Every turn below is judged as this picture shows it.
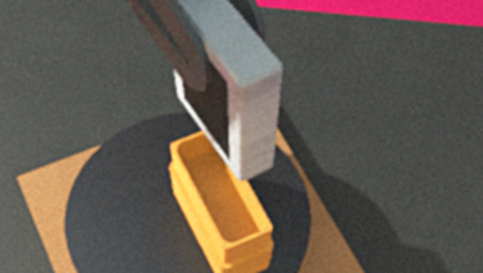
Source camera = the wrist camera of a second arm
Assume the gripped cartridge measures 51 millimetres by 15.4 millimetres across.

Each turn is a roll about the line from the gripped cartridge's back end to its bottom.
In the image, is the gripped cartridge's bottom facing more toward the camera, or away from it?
Away

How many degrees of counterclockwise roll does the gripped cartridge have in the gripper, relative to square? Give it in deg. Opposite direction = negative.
-11
